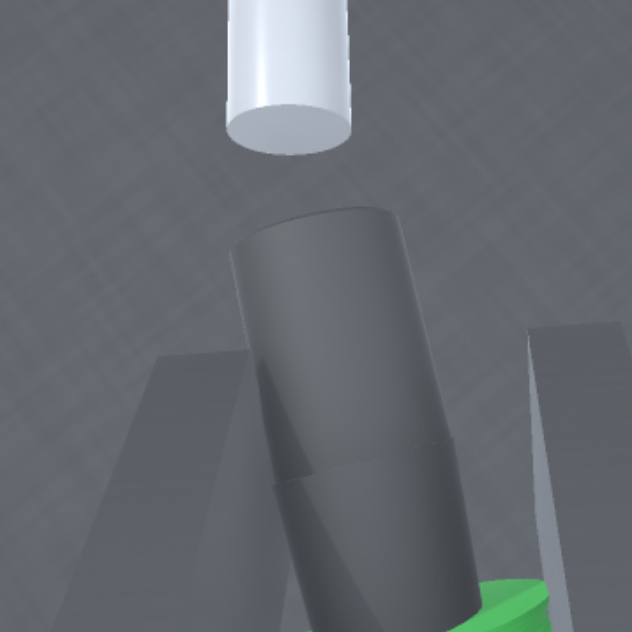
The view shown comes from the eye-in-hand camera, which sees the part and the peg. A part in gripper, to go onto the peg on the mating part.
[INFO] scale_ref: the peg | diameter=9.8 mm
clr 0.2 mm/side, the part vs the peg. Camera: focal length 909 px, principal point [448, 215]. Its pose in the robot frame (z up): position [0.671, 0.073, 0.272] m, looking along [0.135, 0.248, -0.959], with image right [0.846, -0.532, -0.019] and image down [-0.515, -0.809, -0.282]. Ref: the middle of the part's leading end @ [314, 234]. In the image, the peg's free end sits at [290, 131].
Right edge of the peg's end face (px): [351, 131]
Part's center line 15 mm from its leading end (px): [352, 407]
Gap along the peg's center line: 6.1 mm
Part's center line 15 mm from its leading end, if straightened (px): [318, 411]
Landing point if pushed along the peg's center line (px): [313, 168]
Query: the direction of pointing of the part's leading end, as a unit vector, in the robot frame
[0.31, 0.95, 0.05]
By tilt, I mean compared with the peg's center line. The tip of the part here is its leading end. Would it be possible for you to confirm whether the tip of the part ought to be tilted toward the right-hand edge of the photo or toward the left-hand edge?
It ought to be tilted toward the right-hand edge.
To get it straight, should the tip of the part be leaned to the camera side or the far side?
Lean it 4° to the far side.
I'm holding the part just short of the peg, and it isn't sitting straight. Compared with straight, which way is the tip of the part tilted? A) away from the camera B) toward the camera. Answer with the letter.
B
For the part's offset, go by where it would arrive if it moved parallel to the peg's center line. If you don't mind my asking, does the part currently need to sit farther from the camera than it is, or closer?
closer
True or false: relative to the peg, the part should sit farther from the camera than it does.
False
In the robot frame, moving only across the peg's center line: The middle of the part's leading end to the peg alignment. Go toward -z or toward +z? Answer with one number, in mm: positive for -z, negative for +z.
-8.2
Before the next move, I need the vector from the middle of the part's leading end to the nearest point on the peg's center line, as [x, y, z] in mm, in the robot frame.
[-0.3, 0.5, 8.2]
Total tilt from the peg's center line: 11°
